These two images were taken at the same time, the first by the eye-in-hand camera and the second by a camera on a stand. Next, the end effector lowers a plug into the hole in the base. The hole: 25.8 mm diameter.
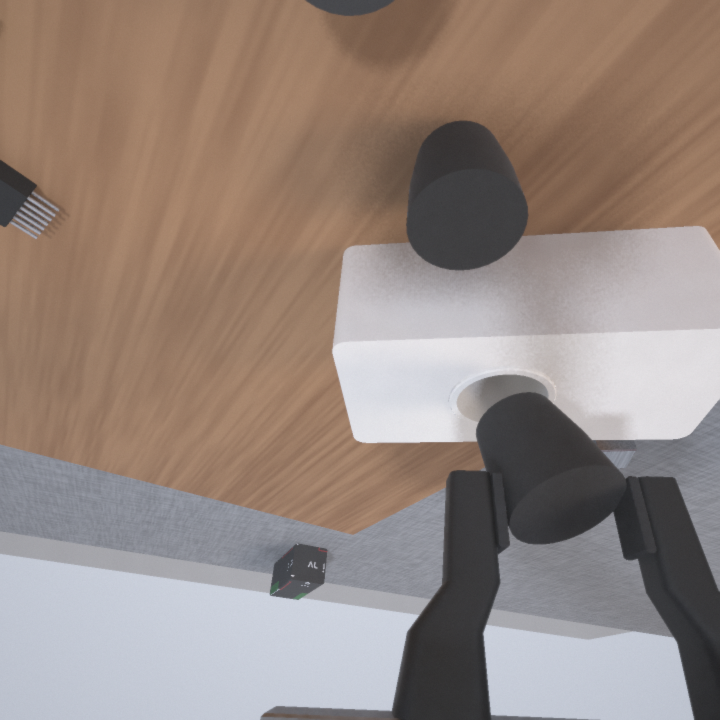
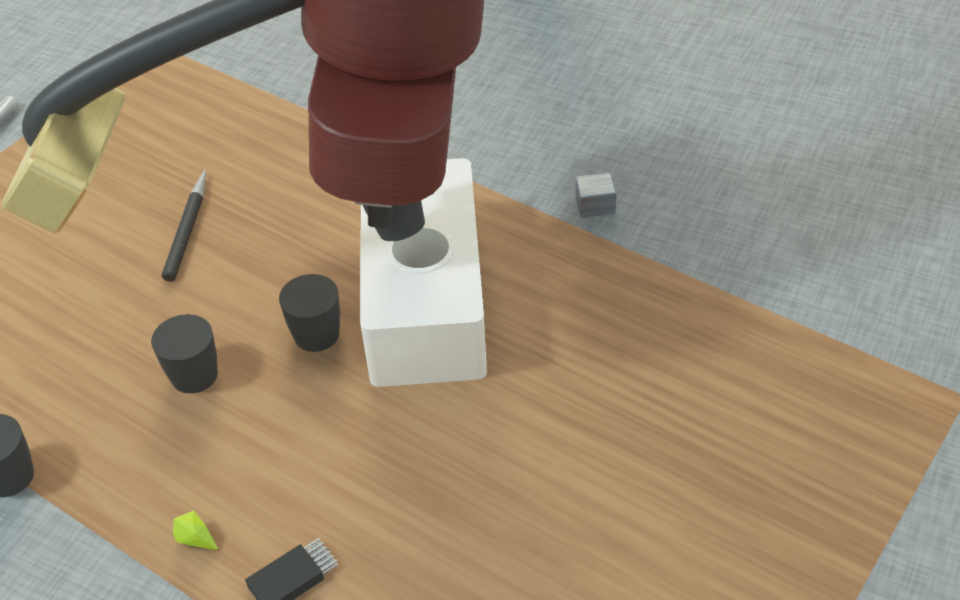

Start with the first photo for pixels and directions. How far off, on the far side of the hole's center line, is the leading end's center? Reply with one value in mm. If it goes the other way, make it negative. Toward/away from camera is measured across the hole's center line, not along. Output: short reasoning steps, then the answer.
The first photo: leading end at (514, 423), hole at (501, 401)
The second photo: leading end at (402, 228), hole at (420, 247)
Let g be the gap along the axis, d the offset away from the first photo's camera, and s the offset to the right in the first photo
s ≈ 2.4 mm
In the first photo it looks 6.2 mm out along the axis: 0.84 g + 0.55 d - 0.01 s = 6.2
In the second photo it looks -7.0 mm across the axis (right is positive): 0.99 d - 0.15 s = -7.0
Solving: g = 11.8 mm, d = -6.7 mm
Answer: -6.7
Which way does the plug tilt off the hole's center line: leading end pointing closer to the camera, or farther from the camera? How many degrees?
10° farther
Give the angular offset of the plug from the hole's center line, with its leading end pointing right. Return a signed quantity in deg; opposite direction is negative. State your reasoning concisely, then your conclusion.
Leading end at (514, 423)
20 mm back along its center line: (552, 483)
If it were straight, that would be at (526, 496)
The difference has a component of 27.3 px right
At about 4.51 px/mm, that's 27.3 / 4.51 = 6.1 mm
Its tail end leans asin(6.1 / 20) = 18° that way, so its leading end points left
Answer: -18
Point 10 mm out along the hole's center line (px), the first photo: (506, 431)
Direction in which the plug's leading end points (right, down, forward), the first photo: [-0.19, -0.59, 0.79]
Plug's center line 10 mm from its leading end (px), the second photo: (395, 209)
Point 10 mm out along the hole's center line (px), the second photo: (418, 231)
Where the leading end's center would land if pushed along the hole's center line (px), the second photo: (404, 247)
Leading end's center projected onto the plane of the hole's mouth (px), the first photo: (508, 386)
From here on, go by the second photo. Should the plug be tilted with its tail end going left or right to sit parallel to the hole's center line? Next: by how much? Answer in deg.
12° right
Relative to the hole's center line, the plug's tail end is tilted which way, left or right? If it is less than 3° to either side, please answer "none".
Left
